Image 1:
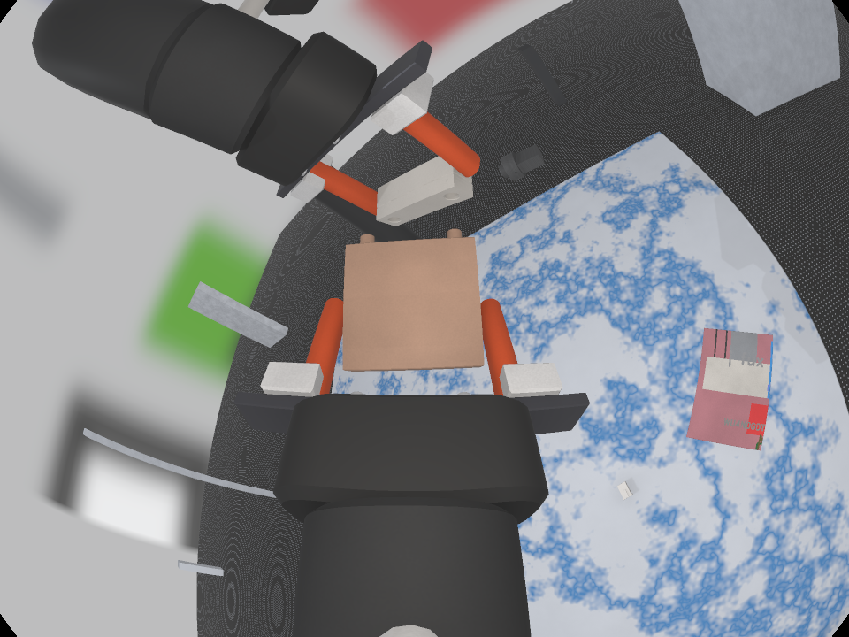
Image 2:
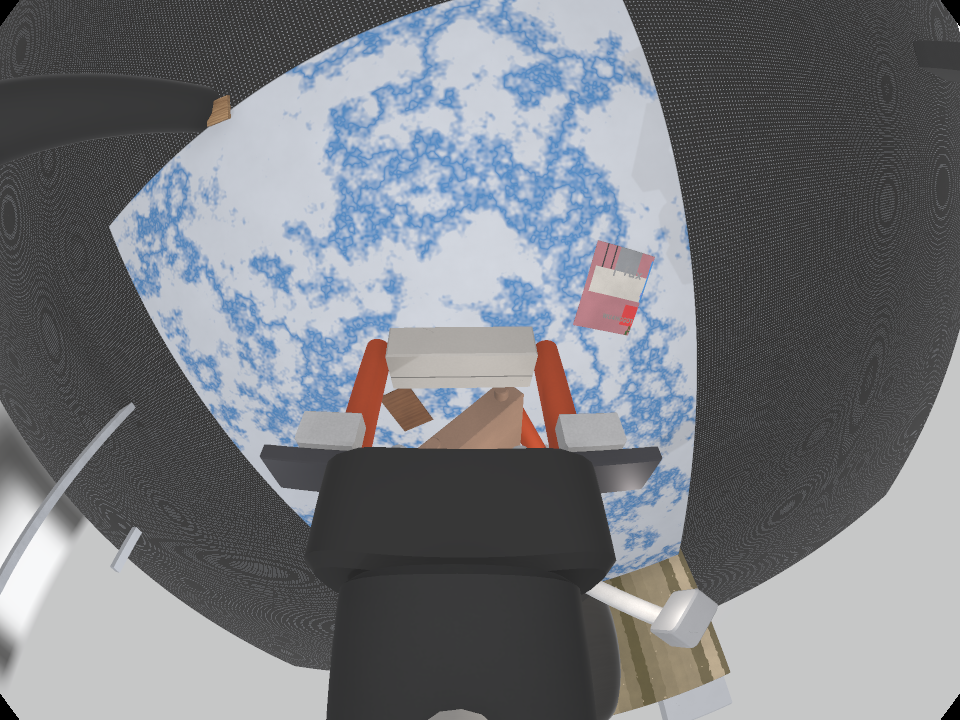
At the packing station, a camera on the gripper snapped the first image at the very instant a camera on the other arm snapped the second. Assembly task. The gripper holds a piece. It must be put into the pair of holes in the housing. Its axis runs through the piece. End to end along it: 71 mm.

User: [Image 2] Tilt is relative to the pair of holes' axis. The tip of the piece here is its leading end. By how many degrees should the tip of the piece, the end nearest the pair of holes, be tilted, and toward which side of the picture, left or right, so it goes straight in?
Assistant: 6° to the right
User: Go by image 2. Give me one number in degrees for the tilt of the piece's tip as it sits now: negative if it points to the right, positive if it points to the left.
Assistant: +6°
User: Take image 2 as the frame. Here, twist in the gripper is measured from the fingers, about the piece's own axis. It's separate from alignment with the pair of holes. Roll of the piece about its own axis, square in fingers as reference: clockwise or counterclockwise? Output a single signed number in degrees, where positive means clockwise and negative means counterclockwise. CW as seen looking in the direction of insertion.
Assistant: -5
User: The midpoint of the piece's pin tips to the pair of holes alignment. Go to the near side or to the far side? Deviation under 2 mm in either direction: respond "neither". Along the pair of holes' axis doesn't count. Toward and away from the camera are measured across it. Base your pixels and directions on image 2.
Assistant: Far side
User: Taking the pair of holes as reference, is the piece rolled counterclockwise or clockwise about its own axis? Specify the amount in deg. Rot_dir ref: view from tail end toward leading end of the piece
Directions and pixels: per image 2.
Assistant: Clockwise, 41°
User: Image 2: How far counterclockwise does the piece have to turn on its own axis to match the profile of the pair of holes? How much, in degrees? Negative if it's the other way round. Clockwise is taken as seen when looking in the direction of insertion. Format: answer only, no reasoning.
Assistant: 41
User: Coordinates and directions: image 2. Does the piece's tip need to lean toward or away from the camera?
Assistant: It needs to lean toward the camera.
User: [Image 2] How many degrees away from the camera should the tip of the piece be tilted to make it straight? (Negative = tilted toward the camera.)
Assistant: -4°
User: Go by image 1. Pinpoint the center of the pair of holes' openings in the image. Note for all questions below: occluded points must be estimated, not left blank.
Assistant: (420, 208)
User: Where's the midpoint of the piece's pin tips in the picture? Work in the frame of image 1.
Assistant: (410, 233)
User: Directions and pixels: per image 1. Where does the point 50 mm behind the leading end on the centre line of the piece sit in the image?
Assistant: (412, 325)
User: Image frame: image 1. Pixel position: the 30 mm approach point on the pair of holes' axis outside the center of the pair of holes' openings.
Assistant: (421, 257)
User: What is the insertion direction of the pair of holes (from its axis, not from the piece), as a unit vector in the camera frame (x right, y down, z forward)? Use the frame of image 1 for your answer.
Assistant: [-0.01, -1.00, 0.09]
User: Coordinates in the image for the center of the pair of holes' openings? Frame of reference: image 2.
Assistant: (461, 373)
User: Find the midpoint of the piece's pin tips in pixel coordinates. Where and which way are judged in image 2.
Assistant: (468, 414)
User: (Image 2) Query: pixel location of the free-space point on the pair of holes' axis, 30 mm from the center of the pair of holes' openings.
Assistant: (461, 406)
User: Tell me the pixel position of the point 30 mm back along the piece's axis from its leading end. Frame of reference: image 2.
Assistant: (472, 443)
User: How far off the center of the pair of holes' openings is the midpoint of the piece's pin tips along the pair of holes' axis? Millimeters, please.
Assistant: 19.3 mm
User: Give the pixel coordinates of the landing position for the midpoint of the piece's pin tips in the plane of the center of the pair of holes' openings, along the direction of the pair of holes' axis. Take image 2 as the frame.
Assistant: (469, 393)
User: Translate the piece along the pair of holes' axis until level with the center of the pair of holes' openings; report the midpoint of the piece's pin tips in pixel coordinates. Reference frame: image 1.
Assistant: (410, 201)
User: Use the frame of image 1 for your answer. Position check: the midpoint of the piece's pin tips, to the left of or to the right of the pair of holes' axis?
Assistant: Left
